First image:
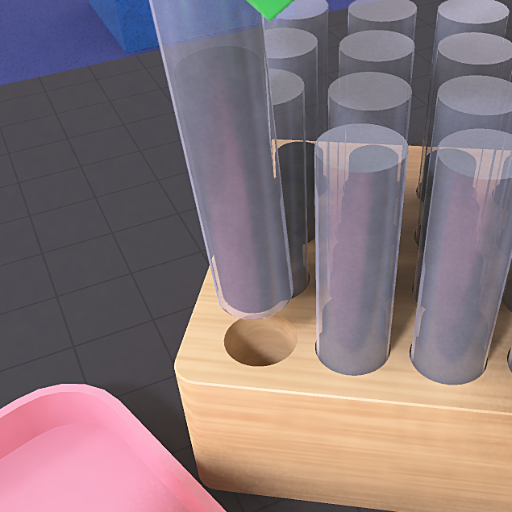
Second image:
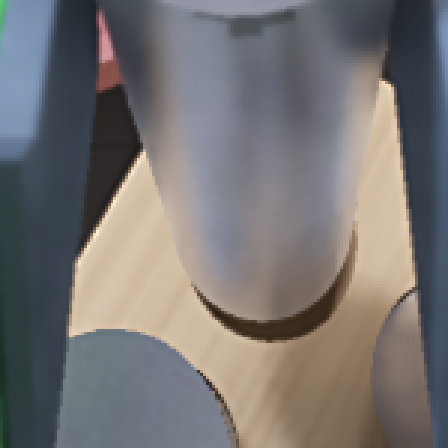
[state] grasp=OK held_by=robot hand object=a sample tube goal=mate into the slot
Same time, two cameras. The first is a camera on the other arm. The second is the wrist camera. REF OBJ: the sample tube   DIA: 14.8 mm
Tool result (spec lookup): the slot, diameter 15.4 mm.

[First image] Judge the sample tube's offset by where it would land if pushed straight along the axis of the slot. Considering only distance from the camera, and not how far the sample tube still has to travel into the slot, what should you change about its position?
Move it farther from the camera
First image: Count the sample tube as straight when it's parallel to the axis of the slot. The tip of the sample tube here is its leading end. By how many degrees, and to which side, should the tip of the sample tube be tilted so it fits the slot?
3° to the left
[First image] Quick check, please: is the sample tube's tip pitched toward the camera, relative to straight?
No
